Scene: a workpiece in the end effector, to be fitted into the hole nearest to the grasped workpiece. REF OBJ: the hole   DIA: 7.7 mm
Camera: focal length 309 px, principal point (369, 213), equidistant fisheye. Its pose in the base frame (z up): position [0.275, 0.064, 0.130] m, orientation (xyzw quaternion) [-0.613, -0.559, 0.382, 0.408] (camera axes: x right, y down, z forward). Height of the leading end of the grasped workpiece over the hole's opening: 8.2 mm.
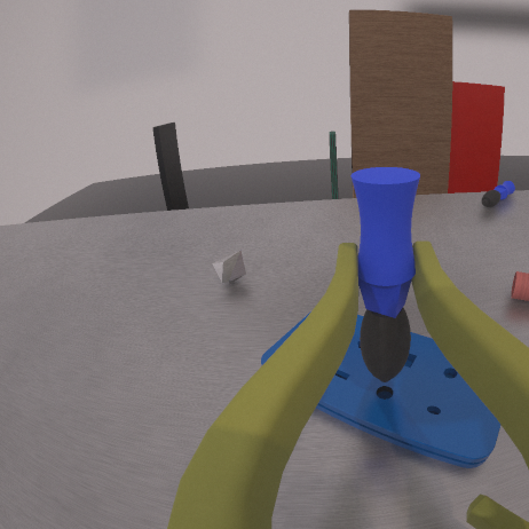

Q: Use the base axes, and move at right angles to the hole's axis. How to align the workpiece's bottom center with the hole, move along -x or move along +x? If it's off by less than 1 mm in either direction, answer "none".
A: +x
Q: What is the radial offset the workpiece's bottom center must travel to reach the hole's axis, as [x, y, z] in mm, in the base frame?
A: [2.2, -0.1, 0.0]
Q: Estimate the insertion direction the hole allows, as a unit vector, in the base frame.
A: [0.00, 0.00, -1.00]
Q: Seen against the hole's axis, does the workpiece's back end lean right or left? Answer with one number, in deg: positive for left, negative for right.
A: 0.7
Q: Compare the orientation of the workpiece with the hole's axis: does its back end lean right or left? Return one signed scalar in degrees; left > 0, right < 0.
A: 0.7
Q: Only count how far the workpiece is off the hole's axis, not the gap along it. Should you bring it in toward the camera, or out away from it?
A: In toward the camera
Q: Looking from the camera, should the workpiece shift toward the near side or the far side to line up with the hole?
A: Near side
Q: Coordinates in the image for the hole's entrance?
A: (384, 392)
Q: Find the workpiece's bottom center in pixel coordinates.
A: (384, 378)
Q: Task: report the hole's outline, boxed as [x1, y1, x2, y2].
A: [376, 385, 393, 399]
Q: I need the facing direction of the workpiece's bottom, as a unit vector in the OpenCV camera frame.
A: [0.02, 0.93, 0.36]
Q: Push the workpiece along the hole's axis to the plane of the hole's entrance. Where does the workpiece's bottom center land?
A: (384, 388)
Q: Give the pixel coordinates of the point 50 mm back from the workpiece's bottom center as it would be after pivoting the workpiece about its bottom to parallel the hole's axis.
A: (387, 287)
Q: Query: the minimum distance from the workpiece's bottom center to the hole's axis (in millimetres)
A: 2.2 mm
